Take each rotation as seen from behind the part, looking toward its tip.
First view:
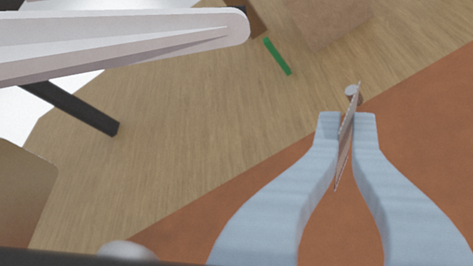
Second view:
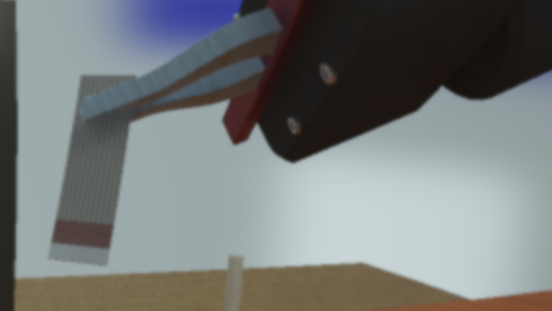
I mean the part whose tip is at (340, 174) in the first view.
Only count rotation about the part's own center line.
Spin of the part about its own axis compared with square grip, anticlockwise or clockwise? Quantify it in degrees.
clockwise, 16.8 degrees
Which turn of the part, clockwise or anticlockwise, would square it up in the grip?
anticlockwise
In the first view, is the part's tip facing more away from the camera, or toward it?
away
